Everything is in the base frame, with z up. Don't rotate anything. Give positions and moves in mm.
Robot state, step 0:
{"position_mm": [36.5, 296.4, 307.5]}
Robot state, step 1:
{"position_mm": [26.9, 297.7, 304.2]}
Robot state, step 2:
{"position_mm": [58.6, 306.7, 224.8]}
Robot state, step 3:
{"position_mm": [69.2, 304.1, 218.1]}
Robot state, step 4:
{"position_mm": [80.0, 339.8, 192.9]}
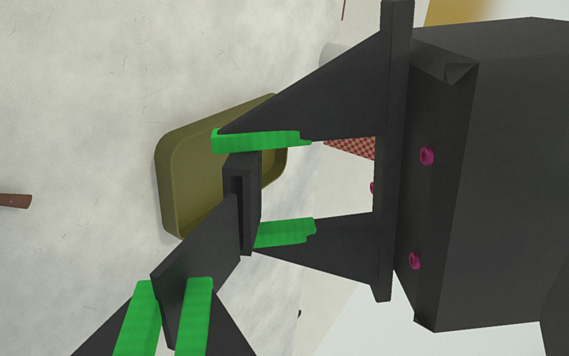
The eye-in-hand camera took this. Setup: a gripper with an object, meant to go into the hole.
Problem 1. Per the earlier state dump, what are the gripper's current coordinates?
[80.0, 339.8, 192.9]
